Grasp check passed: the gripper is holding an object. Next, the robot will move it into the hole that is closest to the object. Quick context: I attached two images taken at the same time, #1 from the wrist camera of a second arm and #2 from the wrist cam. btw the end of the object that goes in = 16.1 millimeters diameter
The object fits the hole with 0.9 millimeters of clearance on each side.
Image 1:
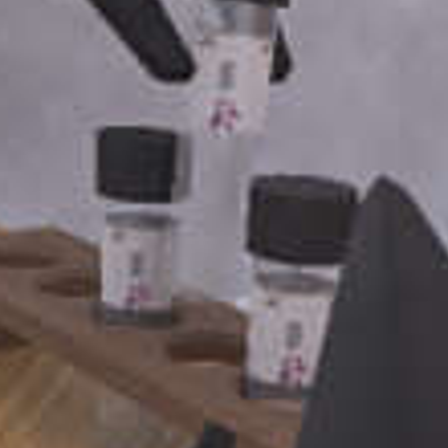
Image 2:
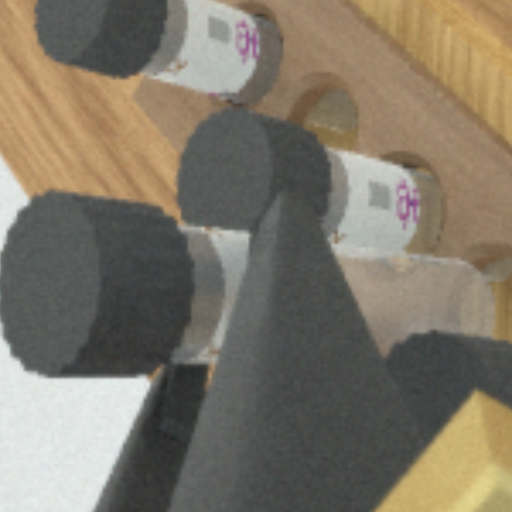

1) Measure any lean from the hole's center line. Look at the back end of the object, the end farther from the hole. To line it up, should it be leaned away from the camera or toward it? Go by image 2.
Toward it
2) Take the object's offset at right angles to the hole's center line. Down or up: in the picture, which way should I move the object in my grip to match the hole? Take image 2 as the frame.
up
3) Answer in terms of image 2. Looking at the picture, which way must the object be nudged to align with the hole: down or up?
Up
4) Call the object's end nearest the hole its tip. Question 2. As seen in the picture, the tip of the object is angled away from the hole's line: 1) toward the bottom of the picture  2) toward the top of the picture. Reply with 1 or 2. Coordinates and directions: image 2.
2
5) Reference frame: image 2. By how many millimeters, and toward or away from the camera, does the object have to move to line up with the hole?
2.3 mm away from the camera.
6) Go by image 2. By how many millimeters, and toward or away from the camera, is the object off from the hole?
2.3 mm toward the camera.
